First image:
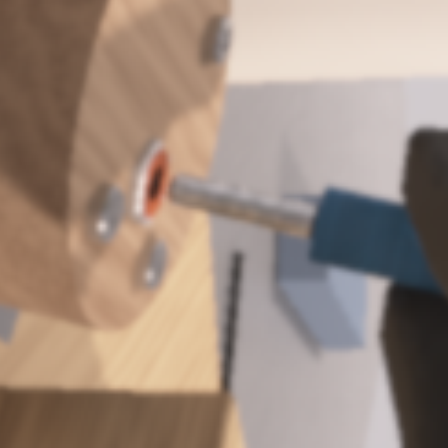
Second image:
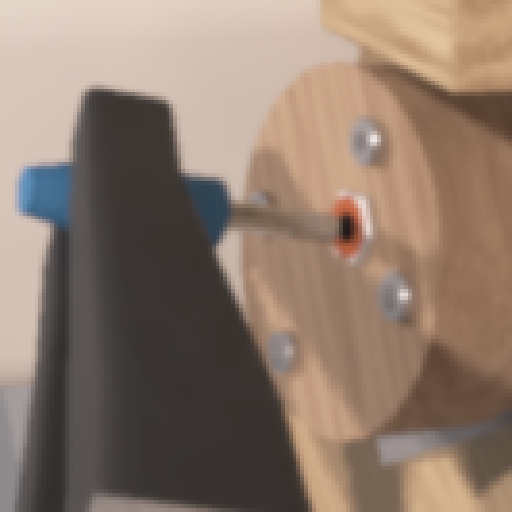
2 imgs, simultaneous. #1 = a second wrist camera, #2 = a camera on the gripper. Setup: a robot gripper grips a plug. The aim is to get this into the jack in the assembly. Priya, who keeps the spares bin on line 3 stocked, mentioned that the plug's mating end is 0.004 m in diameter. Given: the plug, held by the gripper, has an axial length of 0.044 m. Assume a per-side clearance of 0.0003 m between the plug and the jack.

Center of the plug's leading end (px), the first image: (170, 187)
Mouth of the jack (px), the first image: (155, 183)
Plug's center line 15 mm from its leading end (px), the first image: (293, 217)
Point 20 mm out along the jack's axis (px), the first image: (316, 217)
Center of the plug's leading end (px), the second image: (335, 228)
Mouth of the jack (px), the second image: (347, 227)
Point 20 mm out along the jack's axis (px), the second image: (216, 230)
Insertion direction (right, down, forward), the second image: [0.92, 0.01, 0.39]
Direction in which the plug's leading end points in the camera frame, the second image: [0.93, 0.13, 0.35]
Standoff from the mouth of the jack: 2.0 mm
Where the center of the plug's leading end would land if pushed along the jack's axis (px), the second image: (347, 227)
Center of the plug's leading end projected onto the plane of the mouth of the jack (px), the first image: (155, 183)
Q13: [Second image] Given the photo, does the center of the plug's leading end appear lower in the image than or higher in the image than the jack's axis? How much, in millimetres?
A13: Lower, 0.1 mm
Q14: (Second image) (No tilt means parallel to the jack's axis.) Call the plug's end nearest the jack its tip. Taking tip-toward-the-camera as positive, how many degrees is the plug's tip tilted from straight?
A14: 2 degrees
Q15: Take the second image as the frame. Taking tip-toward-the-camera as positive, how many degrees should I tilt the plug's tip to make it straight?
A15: -2 degrees
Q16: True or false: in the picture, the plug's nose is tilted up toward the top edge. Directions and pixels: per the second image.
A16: False
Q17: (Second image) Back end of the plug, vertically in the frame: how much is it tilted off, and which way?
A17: 7°, up
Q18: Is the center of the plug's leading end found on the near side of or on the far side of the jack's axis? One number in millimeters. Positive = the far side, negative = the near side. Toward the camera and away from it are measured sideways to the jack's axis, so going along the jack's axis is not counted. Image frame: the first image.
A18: -0.1
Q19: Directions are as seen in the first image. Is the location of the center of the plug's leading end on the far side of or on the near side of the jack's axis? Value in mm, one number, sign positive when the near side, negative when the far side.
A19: +0.1
